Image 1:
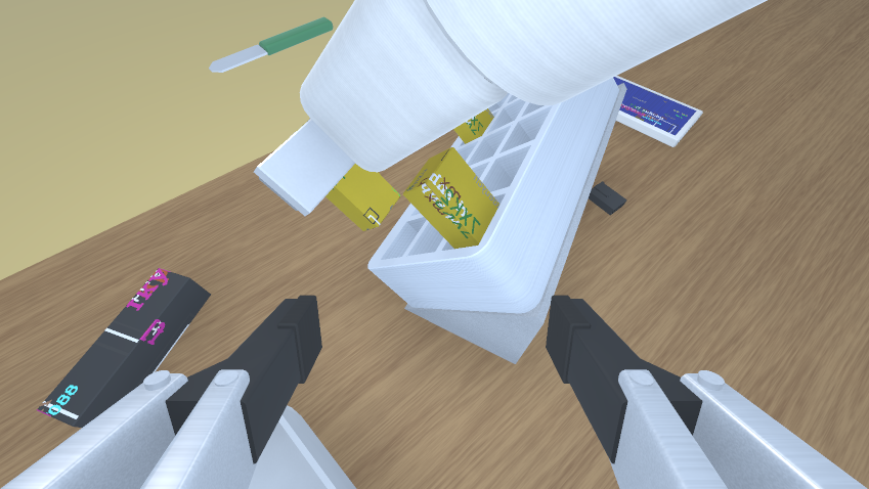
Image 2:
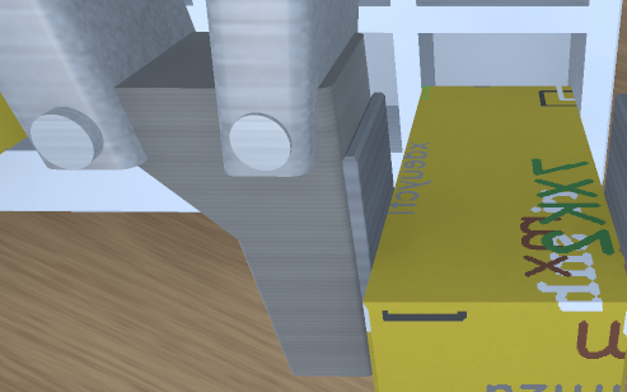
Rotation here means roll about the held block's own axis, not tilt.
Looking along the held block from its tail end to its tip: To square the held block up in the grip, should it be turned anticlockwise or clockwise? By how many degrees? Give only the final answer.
0 degrees
